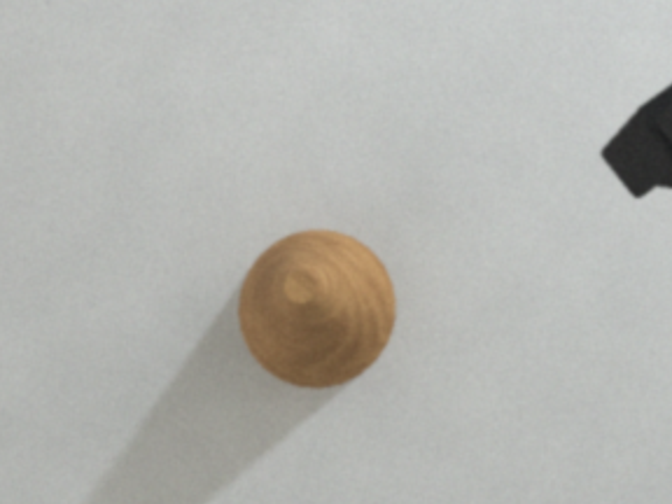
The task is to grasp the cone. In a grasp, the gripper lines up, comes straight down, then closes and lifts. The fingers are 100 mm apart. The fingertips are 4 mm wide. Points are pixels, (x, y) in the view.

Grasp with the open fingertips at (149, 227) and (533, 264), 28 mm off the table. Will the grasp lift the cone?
No.
